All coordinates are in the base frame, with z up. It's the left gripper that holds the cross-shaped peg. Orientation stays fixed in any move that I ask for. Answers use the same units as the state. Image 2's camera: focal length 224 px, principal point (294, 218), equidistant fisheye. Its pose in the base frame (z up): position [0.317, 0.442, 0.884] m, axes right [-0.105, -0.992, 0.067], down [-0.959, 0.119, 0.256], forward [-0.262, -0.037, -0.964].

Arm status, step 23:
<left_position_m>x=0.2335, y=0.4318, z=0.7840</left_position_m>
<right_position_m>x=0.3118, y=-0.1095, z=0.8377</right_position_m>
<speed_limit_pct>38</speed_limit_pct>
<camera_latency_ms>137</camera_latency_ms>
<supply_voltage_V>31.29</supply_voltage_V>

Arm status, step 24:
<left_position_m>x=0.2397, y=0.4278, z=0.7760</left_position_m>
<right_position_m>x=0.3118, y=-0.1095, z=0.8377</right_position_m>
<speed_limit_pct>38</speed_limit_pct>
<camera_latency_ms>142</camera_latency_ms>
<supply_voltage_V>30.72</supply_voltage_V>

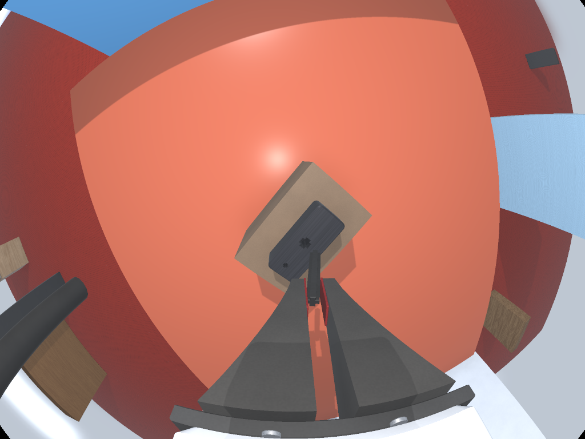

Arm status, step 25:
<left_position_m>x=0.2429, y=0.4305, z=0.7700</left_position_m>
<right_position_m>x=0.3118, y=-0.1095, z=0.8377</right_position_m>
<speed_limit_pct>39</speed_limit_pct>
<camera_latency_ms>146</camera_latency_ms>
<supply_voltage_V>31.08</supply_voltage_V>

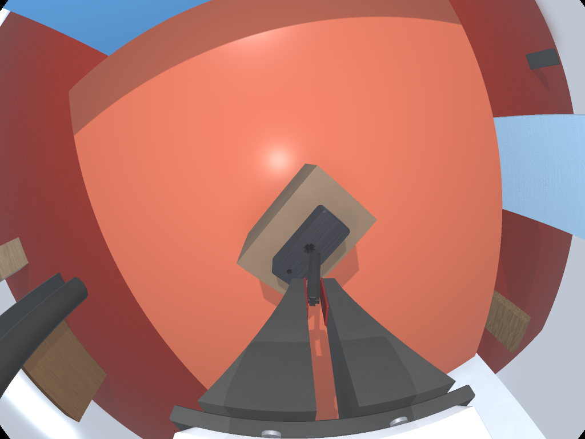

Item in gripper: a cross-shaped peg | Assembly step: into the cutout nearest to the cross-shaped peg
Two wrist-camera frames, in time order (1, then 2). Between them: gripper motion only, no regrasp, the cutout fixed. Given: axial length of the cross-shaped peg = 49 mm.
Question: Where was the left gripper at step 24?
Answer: x=0.2397, y=0.4278, z=0.7760
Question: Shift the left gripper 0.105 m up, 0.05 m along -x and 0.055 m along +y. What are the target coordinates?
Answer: x=0.1929, y=0.4855, z=0.8750
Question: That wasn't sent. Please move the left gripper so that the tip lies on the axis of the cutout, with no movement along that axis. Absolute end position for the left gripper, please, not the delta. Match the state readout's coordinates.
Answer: x=0.2407, y=0.4327, z=0.7700
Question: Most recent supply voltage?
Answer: 31.08 V
